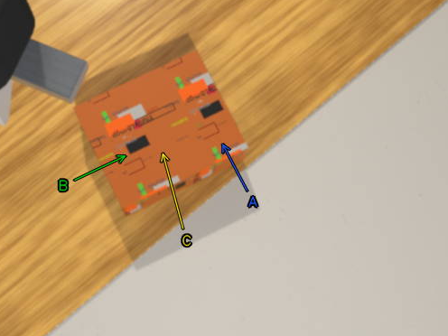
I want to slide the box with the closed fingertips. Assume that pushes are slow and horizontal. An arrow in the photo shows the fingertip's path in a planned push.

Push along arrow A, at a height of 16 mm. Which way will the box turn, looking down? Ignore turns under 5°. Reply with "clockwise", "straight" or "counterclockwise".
counterclockwise
